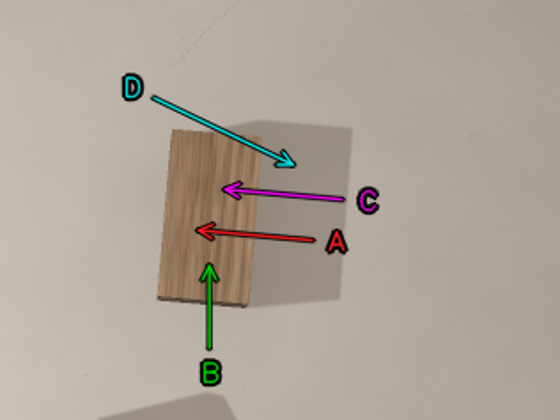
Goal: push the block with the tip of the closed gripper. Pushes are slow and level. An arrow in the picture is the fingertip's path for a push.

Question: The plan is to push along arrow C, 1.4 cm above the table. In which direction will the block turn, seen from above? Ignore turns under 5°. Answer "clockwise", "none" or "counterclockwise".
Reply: counterclockwise

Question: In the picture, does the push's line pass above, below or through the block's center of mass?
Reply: Above it

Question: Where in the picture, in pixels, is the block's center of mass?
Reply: [209, 219]

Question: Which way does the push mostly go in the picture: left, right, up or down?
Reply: left

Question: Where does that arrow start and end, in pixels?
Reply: From [342, 199] to [225, 189]
